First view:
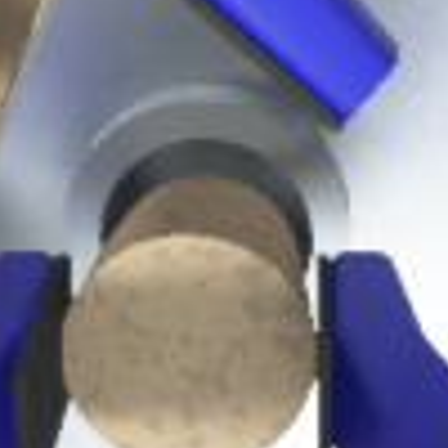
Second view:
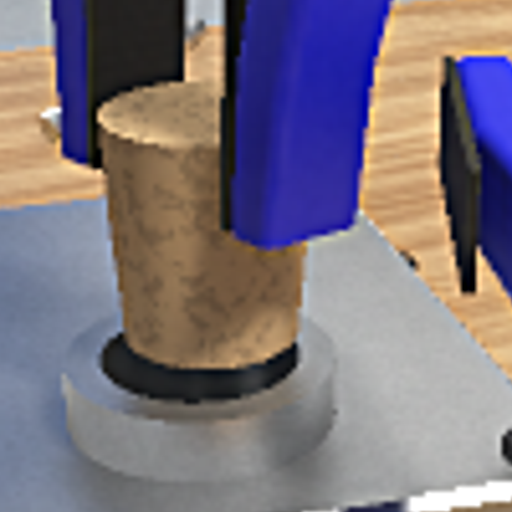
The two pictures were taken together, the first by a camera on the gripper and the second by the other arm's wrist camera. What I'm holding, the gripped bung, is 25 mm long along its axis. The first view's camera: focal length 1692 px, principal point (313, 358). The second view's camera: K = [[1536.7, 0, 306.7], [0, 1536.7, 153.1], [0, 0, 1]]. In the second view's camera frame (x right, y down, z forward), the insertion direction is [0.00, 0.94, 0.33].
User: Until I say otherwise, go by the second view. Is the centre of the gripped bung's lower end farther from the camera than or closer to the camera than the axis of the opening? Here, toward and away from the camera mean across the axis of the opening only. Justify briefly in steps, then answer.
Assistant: The second view: leading end at (212, 329), opening at (200, 354)
The first view: leading end at (206, 266), opening at (206, 242)
Let g be the gap along the axis, d the offset away from the second view's camera, and s the offset to the right in the second view
s ≈ 1.3 mm
In the second view it looks 2.7 mm out along the axis: 0.89 g + 0.45 d = 2.7
In the first view it looks 0.4 mm across the axis (right is positive): 0.91 d - 0.42 s = 0.4
Solving: g = 2.5 mm, d = 1.0 mm
So: Farther

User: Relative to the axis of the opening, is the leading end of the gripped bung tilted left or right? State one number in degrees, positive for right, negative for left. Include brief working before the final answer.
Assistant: Leading end at (212, 329)
20 mm back along its center line: (207, 155)
If it were straight, that would be at (207, 155)
The difference has a component of 0.0 px right
At about 9.62 px/mm, that's 0.0 / 9.62 = 0.0 mm
Its tail end leans asin(0.0 / 20) = 0° that way
So: 0

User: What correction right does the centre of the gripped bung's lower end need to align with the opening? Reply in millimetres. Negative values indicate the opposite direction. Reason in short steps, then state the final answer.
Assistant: Leading end at (212, 329), opening at (200, 354)
Gap along the axis ≈ 2.5 mm
Pushed straight in, it lands at (212, 349)
Its miss has a component of 12.2 px right
Scale that way ≈ 9.22 px/mm
Offset = 12.2 / 9.22 = 1.3 mm
So: -1.3
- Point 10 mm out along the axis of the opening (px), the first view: (200, 274)
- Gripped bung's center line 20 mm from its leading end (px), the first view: (192, 338)
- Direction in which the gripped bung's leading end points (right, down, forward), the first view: [0.00, -0.37, 0.93]
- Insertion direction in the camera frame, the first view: [0.00, -0.37, 0.93]
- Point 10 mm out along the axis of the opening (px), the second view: (198, 269)
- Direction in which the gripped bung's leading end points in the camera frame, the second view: [0.00, 0.94, 0.33]
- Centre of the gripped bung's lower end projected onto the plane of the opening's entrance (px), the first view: (207, 258)
